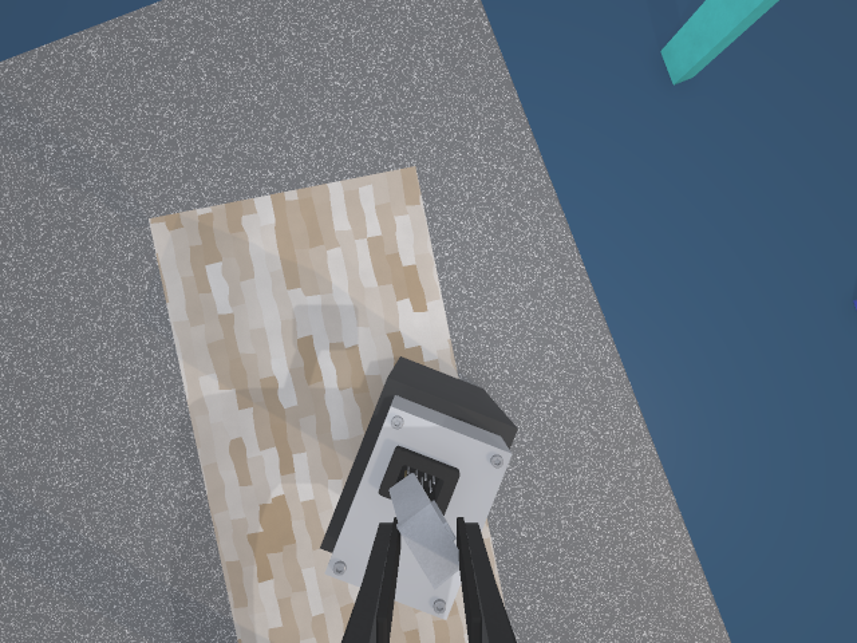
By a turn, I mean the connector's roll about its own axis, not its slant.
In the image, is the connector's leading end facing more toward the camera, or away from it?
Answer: Away
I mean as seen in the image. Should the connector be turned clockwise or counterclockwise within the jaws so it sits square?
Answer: Clockwise
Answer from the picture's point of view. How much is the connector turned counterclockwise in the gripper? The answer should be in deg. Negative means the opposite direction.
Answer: 31.1
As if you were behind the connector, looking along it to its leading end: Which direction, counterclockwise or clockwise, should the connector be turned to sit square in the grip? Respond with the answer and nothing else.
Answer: Clockwise
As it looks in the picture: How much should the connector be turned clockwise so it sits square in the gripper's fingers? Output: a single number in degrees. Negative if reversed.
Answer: 31.1
